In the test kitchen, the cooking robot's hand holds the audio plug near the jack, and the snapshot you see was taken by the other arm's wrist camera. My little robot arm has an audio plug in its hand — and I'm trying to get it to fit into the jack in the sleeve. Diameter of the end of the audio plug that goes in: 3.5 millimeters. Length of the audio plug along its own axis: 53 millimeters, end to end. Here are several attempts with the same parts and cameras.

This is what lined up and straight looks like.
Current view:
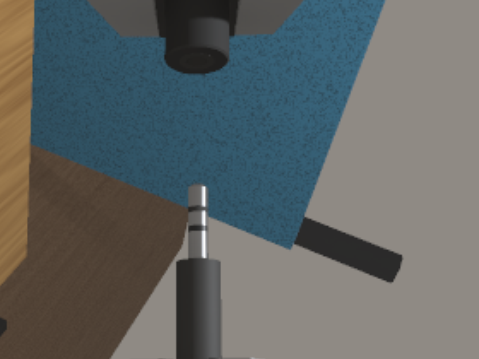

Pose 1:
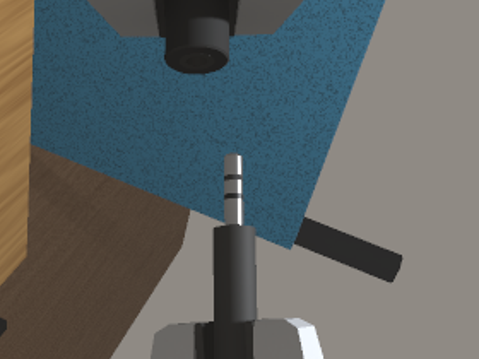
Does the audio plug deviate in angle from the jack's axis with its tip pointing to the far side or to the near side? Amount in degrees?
Near side, 4 degrees
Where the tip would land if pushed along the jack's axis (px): (231, 69)

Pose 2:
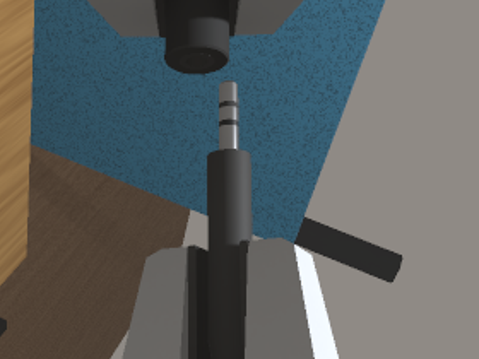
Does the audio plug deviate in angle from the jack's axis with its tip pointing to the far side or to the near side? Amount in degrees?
Near side, 1 degree
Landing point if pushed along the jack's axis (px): (227, 54)

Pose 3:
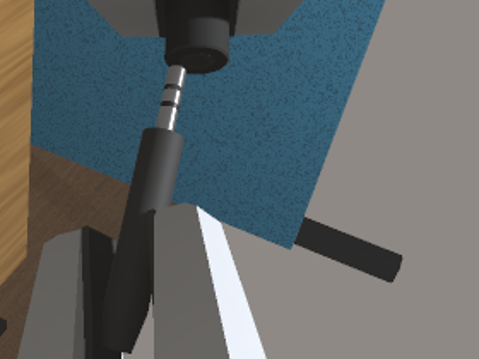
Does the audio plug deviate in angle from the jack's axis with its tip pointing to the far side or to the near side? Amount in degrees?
Far side, 1 degree
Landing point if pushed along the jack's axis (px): (178, 59)
